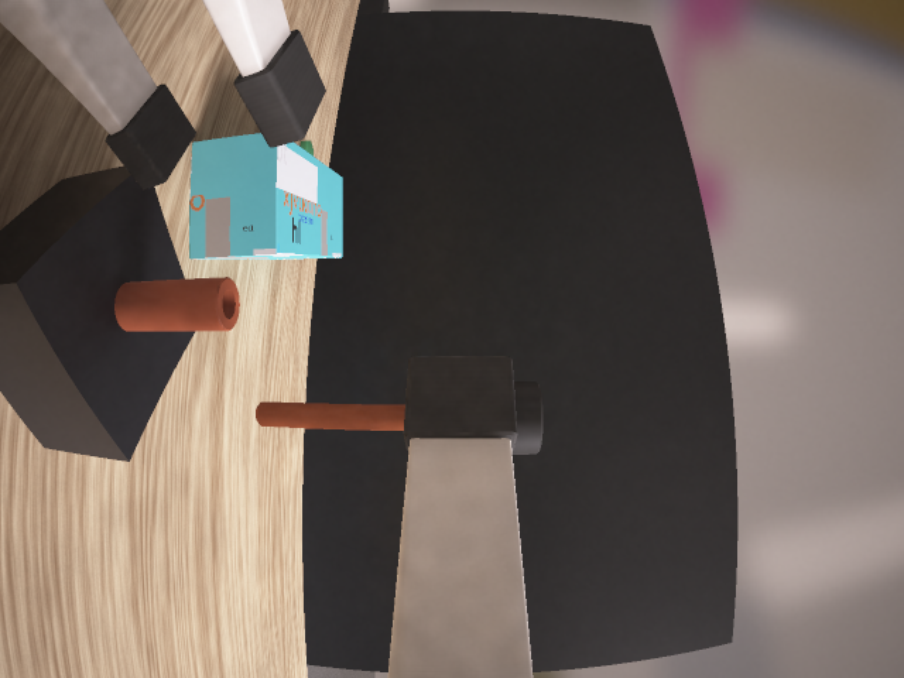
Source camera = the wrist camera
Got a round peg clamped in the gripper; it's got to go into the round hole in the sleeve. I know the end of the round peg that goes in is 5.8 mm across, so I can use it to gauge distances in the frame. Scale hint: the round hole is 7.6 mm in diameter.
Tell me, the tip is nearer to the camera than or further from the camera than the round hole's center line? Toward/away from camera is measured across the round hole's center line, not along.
Nearer

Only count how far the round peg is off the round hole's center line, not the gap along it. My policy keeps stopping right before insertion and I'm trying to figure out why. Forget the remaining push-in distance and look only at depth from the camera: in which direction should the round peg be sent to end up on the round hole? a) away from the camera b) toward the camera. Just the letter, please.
a
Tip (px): (258, 413)
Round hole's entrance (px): (229, 304)
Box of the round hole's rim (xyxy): [222, 289, 235, 319]
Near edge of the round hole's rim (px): (222, 302)
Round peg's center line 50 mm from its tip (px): (473, 418)
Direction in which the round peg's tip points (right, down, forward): [-1.00, 0.00, 0.00]
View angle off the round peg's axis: 67°
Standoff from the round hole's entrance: 11 mm
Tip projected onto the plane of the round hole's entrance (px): (217, 411)
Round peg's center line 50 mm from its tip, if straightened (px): (473, 418)
